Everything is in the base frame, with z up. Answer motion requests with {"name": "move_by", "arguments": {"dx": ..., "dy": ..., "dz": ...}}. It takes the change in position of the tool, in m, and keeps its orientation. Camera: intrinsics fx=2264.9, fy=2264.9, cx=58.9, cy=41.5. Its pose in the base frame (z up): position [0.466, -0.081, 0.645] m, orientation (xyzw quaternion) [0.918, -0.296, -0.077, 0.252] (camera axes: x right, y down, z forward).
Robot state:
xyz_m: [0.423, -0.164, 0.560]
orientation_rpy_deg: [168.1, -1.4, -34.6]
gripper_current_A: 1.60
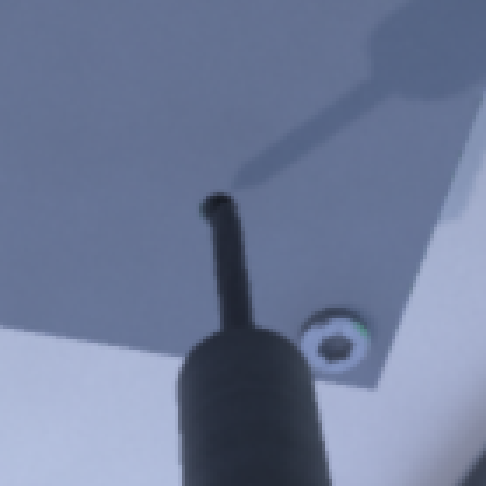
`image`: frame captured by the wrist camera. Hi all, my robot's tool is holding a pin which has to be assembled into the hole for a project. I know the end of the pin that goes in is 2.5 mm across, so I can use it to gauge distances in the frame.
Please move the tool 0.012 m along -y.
{"name": "move_by", "arguments": {"dx": 0.000, "dy": -0.012, "dz": 0.000}}
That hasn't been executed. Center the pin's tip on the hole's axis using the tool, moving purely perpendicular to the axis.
{"name": "move_by", "arguments": {"dx": -0.001, "dy": -0.001, "dz": 0.000}}
